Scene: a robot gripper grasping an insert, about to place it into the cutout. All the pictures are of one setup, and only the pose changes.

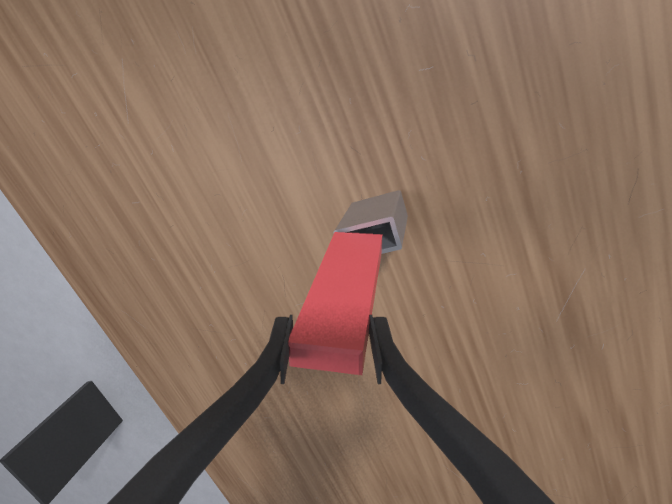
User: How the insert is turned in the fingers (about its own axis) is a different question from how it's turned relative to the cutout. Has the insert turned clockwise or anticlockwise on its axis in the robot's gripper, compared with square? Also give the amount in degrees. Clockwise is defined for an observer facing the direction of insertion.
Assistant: Anticlockwise, 1°
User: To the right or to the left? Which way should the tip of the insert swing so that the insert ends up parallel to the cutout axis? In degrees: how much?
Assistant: Right, 4°
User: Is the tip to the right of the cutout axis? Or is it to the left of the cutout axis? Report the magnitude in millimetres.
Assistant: Left, 4.2 mm
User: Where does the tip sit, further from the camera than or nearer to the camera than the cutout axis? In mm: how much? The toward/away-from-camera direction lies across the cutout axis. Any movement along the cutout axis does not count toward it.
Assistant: Further, 2.6 mm
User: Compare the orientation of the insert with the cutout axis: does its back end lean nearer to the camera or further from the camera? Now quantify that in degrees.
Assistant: Further, 1°
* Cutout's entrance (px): (367,239)

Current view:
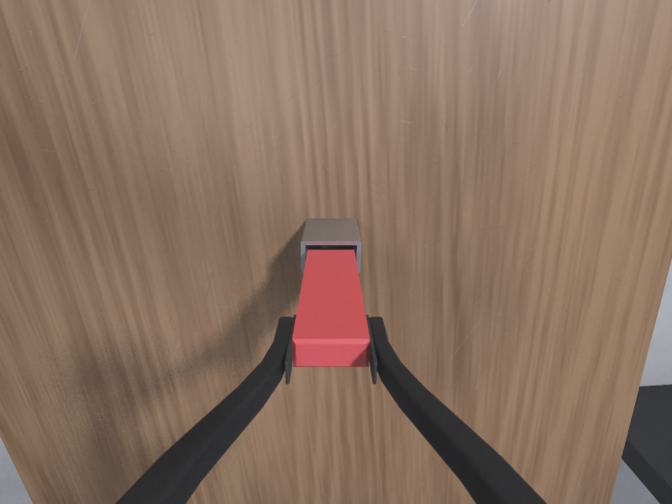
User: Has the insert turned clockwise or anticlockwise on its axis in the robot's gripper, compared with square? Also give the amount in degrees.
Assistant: 0°
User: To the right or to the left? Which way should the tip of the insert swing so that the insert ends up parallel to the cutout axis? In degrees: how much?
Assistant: 0°
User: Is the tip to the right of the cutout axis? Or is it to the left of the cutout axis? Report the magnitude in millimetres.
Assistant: 0.0 mm
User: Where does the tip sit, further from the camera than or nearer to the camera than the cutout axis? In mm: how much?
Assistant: 0.0 mm
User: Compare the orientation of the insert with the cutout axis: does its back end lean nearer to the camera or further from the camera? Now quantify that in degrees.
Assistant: 0°
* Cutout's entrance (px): (331,257)
